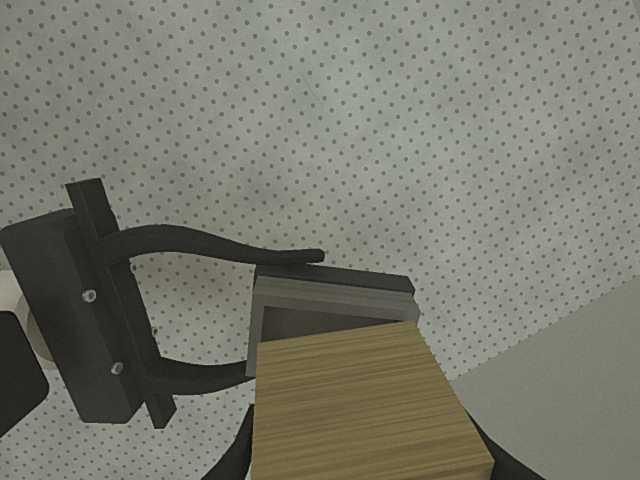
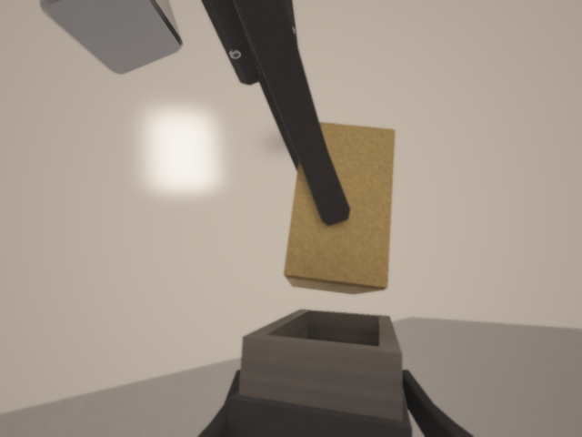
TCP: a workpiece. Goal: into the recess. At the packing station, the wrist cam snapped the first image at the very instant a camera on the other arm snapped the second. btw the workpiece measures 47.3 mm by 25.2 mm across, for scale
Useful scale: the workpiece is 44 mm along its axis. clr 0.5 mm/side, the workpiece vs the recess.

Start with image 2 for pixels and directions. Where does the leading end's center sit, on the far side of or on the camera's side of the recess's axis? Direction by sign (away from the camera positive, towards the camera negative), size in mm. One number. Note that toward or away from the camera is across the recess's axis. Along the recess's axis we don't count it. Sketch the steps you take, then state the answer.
Image 2: leading end at (327, 288), recess at (334, 323)
Image 1: leading end at (338, 360), recess at (330, 345)
Let g be the gap along the axis, d the offset away from image 2's camera, and s the offset to the right in image 2
s ≈ -2.4 mm
In image 2 it looks 10.4 mm out along the axis: 0.99 g + 0.16 d = 10.4
In image 1 it looks 2.2 mm across the axis (right is positive): 1.0 d - 0.08 s = 2.2
Solving: g = 10.2 mm, d = 2.0 mm
Final answer: 2.0
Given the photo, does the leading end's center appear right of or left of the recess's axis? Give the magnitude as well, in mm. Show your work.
Leading end at (327, 288), recess at (334, 323)
Gap along the axis ≈ 10.3 mm
Pushed straight in, it lands at (326, 322)
Its miss has a component of 7.8 px left
Scale that way ≈ 3.3 px/mm
Offset = 7.8 / 3.3 = 2.4 mm
Final answer: left, 2.4 mm
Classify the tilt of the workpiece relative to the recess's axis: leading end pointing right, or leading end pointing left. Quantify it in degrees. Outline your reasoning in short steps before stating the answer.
Leading end at (327, 288)
30 mm back along its center line: (335, 198)
If it were straight, that would be at (329, 195)
The difference has a component of 6.4 px right
At about 3.0 px/mm, that's 6.4 / 3.0 = 2.1 mm
Its back end leans asin(2.1 / 30) = 4° that way, so its leading end points left
Final answer: left, 4 deg
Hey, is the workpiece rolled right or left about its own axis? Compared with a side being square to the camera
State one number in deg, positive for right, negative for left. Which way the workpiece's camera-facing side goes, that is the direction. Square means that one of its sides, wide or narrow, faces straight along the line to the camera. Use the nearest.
4
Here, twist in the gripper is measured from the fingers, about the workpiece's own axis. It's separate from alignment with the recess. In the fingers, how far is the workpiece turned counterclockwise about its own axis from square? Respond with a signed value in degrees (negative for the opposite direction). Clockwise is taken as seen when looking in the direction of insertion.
3
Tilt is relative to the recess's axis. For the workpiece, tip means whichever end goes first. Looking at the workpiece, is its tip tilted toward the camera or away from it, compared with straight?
toward
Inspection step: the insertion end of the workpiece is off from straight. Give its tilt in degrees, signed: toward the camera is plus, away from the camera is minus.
6°
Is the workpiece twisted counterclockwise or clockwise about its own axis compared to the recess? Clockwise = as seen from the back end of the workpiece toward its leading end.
counterclockwise
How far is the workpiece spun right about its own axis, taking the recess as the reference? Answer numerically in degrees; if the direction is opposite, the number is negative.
13
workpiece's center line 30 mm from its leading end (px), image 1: (360, 454)
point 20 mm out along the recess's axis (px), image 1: (334, 390)
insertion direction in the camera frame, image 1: [-0.03, -0.37, 0.93]
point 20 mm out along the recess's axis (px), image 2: (335, 257)
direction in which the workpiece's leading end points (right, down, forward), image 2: [-0.13, 0.96, -0.26]
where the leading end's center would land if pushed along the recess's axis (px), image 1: (336, 339)
